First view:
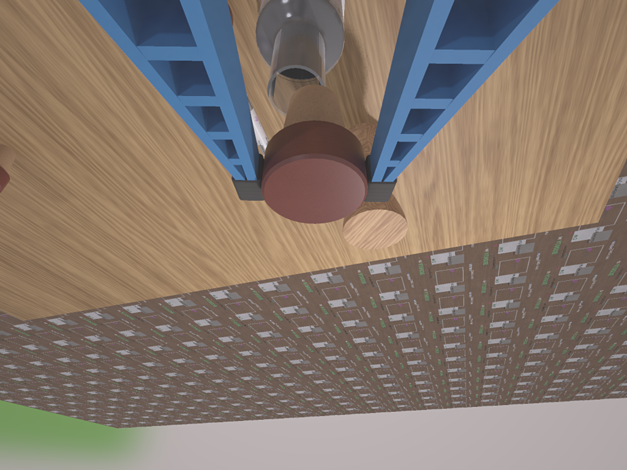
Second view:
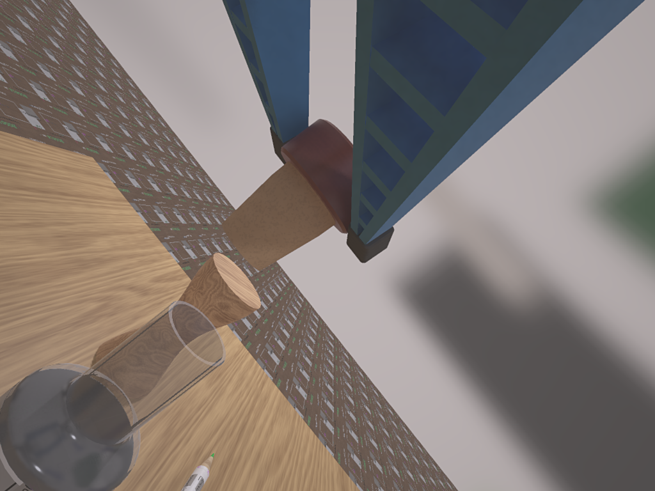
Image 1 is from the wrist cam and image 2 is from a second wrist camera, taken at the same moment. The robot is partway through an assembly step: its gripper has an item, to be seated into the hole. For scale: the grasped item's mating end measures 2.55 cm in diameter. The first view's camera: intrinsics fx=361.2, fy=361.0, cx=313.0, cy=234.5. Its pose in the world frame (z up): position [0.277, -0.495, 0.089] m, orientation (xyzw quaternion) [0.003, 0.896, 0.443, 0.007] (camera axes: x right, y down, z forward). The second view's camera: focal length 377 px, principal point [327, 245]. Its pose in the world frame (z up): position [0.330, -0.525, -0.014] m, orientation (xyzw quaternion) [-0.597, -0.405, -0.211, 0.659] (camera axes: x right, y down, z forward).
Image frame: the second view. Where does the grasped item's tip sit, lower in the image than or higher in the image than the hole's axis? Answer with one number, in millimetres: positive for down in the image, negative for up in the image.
-14.1

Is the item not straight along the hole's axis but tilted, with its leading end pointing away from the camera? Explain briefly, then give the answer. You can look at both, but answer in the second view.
If it were straight, the item would be seen about 77° from end-on
It's seen about 81° from end-on
Its rear end leans 81 - 77 = 4° away from the camera, so its leading end points towards the camera
=> No

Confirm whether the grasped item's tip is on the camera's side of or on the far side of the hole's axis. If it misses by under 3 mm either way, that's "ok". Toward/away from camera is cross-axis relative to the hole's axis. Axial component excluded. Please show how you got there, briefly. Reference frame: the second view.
The second view: leading end at [241, 247], hole at [198, 332]
The first view: leading end at [314, 106], hole at [296, 93]
Let g be the gap along the axis, d the offset away from the second view's camera, and s the offset downward in the second view
s ≈ -14.1 mm
In the second view it looks 26.8 mm out along the axis: 0.91 g + 0.42 d + 0.02 s = 26.8
In the first view it looks 4.3 mm out along the axis: 0.52 g + 0.76 d + 0.39 s = 4.3
Solving: g = 34.8 mm, d = -10.9 mm
=> Camera's side
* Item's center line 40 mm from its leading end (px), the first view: [314, 180]
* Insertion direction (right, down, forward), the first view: [0.01, -0.79, 0.61]
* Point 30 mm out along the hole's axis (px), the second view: [262, 282]
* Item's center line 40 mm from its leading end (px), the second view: [336, 174]
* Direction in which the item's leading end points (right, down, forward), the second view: [-0.79, 0.61, -0.03]
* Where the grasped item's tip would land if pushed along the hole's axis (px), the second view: [161, 310]
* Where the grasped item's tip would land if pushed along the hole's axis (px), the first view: [314, 63]
